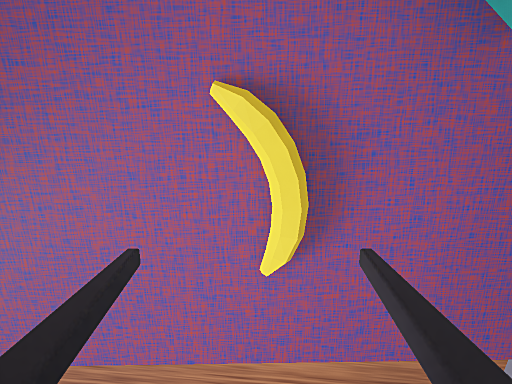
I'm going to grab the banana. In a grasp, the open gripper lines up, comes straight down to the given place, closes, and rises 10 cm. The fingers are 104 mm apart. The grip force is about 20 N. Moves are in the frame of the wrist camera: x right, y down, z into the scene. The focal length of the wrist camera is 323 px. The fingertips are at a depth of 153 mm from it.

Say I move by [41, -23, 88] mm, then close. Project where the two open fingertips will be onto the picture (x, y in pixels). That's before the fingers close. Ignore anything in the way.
[237, 202] and [377, 202]

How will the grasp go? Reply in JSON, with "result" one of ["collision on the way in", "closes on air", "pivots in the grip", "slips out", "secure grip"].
{"result": "secure grip"}
